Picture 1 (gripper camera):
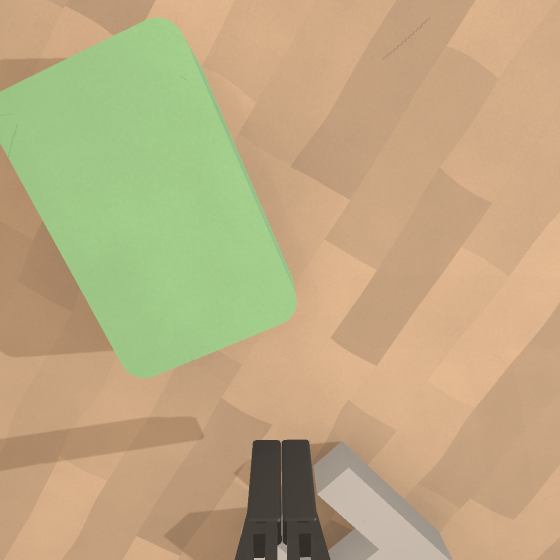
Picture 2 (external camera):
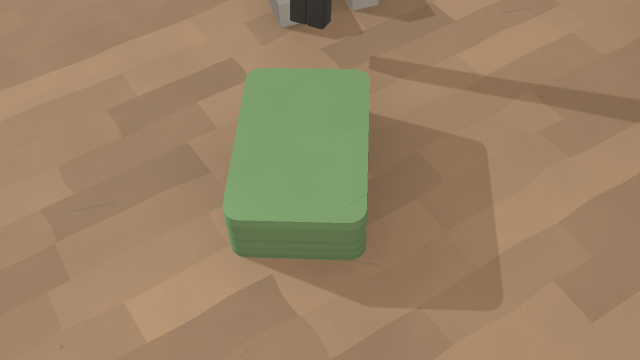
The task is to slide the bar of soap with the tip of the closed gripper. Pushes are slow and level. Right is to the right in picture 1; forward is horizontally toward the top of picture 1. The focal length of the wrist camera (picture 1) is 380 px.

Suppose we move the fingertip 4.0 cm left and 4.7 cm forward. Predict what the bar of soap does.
It slides, and turns clockwise by about 20° (seen from above).

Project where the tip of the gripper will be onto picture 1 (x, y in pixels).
(147, 309)

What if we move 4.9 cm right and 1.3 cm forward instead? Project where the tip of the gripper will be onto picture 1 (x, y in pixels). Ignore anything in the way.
(436, 414)

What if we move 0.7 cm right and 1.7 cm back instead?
(302, 496)
